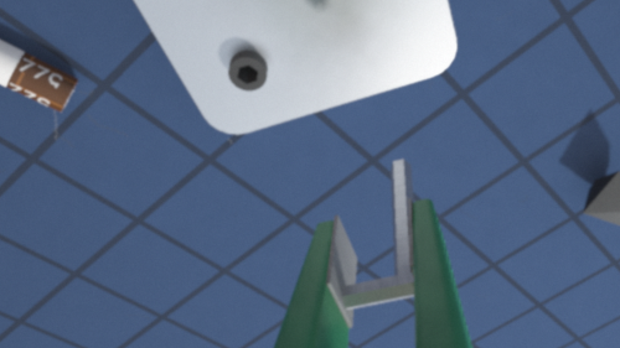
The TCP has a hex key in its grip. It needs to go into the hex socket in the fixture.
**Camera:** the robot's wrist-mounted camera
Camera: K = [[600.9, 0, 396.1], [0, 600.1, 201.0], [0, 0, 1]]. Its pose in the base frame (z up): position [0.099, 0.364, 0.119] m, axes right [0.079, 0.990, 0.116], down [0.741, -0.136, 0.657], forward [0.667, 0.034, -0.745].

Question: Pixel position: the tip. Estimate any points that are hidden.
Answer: x=400, y=166
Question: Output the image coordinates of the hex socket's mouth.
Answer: x=247, y=74
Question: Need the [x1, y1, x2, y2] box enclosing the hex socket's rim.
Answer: [237, 65, 257, 83]
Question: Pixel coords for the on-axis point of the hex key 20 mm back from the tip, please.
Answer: x=403, y=221
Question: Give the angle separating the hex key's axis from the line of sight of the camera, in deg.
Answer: 40
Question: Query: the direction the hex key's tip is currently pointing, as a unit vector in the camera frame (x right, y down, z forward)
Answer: [-0.03, -0.68, 0.73]
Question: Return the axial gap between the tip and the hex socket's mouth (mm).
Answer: 27.2
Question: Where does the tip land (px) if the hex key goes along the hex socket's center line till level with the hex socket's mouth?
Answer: x=389, y=108
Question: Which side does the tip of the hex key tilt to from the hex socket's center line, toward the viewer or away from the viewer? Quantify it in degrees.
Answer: 2° toward
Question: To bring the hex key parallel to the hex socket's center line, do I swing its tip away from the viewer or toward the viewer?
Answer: away
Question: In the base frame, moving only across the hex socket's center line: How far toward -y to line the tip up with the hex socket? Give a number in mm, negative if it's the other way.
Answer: 36.9
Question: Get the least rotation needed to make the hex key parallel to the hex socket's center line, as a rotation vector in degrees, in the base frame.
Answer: [-5, -1, 0]
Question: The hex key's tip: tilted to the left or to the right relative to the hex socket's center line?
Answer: right
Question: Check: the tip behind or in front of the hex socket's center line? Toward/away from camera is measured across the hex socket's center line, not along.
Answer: behind
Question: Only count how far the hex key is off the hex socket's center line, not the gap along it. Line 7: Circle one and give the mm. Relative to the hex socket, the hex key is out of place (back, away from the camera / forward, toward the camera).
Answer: Back, away from the camera, 11.7 mm
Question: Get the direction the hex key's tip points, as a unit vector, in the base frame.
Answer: [-0.02, 0.09, -1.00]
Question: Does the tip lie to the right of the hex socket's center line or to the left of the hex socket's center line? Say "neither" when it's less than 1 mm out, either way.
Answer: right
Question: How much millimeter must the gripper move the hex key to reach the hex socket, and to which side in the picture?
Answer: 38.6 mm to the left
